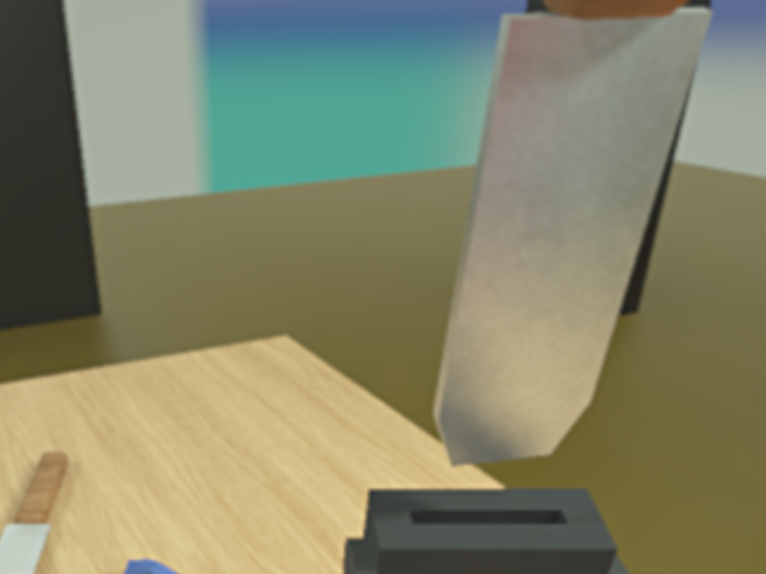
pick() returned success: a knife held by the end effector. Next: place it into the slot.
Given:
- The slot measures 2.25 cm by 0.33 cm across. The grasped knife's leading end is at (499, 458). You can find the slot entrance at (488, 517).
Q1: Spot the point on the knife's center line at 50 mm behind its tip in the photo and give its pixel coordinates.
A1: (606, 23)

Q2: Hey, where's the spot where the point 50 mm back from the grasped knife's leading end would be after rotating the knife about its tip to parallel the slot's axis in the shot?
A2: (606, 23)

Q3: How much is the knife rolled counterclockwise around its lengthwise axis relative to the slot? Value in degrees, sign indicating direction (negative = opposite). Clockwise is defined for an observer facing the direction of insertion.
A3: 12

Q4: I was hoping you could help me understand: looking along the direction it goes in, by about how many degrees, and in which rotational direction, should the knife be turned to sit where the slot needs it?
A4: 12° clockwise

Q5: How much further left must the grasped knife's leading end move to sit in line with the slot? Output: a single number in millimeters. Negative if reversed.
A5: 0

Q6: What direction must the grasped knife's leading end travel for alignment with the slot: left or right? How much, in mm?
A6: 0 mm

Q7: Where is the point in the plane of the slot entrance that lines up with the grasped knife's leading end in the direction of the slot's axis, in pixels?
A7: (483, 526)

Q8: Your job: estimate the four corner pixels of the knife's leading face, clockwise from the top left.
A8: (449, 463), (546, 450), (549, 454), (451, 467)

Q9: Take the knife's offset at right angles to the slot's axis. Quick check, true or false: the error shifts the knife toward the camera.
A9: True

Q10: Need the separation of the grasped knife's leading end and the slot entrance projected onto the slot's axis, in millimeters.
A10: 12 mm

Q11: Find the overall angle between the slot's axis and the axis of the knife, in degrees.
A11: 0°
